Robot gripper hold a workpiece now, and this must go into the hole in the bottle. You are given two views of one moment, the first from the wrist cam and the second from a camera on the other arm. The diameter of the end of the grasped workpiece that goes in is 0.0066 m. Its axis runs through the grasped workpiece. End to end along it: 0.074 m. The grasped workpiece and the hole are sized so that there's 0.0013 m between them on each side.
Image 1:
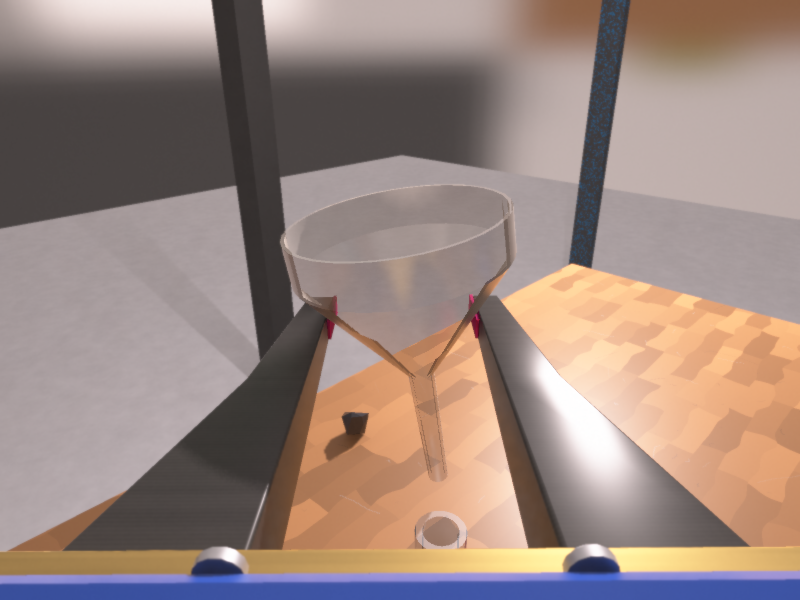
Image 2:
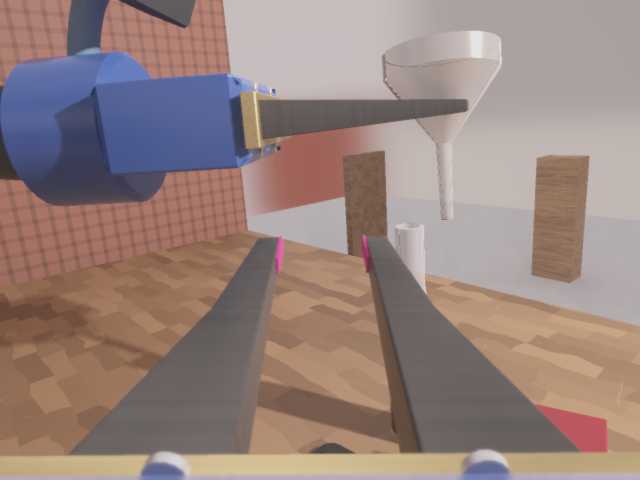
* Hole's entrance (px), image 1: (440, 530)
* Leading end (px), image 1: (438, 474)
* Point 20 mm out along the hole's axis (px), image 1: (442, 467)
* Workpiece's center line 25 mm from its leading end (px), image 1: (425, 400)
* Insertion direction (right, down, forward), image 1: [0.01, 0.91, 0.41]
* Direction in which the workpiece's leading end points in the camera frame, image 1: [0.16, 0.89, 0.43]
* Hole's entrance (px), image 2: (409, 226)
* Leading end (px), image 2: (447, 219)
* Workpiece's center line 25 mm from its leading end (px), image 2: (444, 163)
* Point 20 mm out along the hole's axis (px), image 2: (408, 182)
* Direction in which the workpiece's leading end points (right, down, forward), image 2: [0.07, 0.99, 0.10]
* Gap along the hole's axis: 2.5 mm
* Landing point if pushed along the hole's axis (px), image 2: (447, 224)
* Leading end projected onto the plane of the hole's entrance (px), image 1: (438, 481)

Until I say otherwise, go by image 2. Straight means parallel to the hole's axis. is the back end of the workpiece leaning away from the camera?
yes

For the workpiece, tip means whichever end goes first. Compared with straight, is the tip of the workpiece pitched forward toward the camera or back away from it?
The tip is pitched forward toward the camera.

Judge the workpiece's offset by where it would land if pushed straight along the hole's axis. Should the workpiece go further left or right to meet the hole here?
left

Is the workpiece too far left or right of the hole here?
right

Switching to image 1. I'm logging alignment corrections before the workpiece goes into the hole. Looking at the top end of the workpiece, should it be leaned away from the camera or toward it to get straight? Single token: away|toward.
away

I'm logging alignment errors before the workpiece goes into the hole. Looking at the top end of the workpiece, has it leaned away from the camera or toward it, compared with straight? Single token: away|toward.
toward

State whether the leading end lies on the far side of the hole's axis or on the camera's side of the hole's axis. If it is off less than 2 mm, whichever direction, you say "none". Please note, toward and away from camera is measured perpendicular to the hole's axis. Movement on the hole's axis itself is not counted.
Far side

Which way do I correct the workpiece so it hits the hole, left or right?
right

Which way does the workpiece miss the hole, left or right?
left
